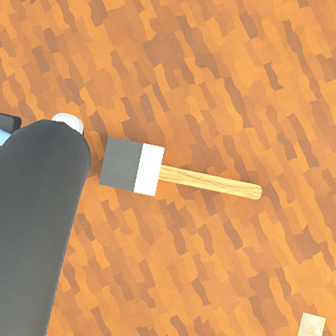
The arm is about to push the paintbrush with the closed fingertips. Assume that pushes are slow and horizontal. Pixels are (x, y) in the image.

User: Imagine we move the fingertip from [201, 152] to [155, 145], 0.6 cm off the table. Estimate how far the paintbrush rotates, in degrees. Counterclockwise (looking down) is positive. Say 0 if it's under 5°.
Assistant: 9
